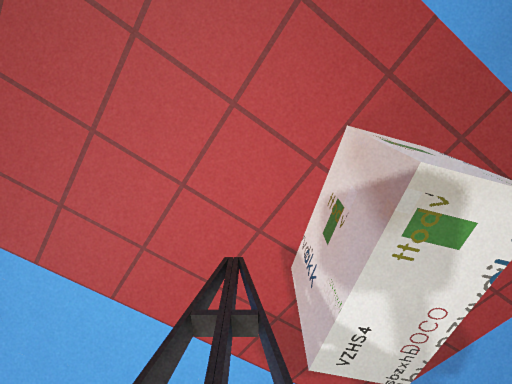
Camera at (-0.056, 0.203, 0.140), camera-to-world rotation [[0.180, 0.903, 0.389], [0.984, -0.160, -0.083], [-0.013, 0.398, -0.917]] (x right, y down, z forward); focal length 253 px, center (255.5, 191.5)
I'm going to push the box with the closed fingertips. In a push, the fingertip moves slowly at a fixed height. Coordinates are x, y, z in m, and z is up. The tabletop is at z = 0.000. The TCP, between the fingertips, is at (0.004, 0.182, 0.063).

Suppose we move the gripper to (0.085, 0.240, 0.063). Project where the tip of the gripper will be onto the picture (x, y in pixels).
(386, 378)

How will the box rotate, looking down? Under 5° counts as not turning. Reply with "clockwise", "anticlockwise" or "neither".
anticlockwise

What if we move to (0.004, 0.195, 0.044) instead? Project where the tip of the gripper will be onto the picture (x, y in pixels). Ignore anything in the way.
(266, 230)

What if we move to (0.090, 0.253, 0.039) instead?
(389, 337)

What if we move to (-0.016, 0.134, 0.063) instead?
(92, 237)

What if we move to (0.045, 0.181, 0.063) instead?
(251, 337)
